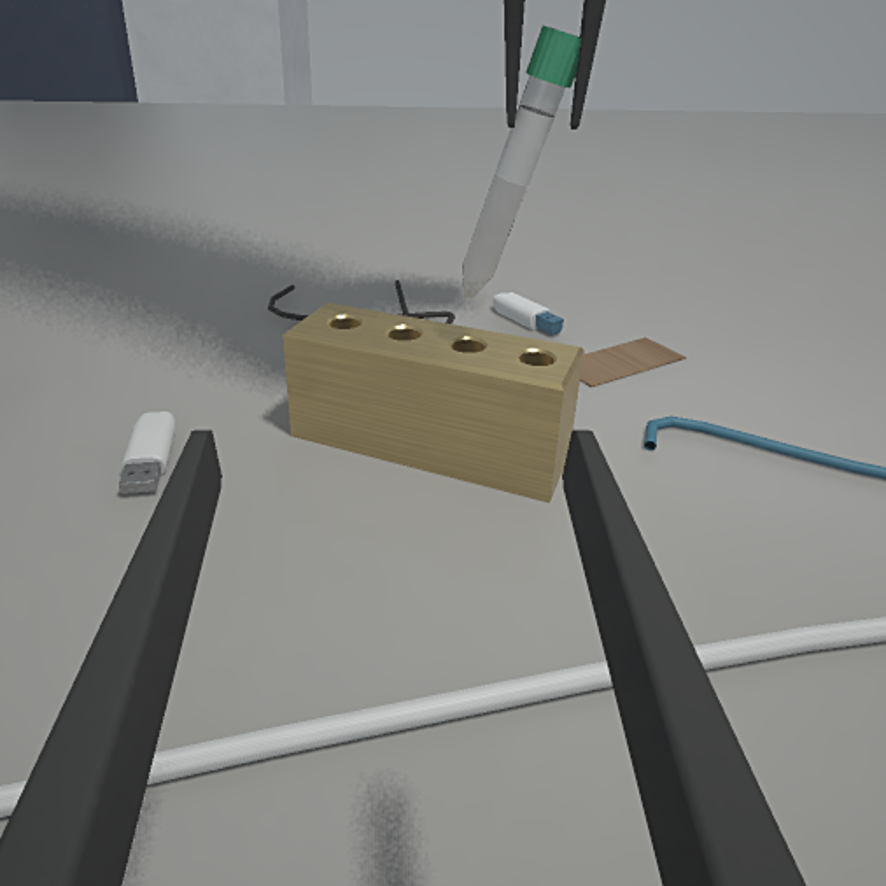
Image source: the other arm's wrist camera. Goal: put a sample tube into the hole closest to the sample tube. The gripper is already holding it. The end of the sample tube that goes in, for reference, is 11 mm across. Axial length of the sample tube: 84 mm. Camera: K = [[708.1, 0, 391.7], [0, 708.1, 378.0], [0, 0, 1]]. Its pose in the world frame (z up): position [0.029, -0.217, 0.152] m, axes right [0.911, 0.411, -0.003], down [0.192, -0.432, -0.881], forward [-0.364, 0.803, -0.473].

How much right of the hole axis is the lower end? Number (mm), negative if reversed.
-1
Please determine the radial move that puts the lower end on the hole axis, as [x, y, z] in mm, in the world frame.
[0.8, 0.2, 0.0]
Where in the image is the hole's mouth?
[467, 344]
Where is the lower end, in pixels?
[468, 296]
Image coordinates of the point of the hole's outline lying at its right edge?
[484, 345]
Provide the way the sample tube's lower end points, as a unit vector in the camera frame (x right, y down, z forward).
[-0.27, 0.83, 0.49]
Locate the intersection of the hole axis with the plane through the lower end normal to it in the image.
[470, 297]
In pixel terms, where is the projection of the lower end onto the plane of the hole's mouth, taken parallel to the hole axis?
[465, 344]
